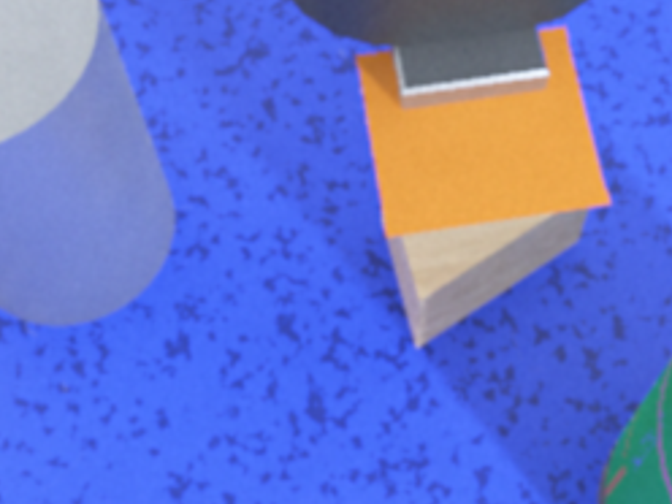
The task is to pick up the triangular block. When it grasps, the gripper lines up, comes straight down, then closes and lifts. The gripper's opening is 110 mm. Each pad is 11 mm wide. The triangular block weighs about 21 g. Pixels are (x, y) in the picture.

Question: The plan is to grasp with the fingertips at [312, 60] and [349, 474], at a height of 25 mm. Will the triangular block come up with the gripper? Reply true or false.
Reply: false
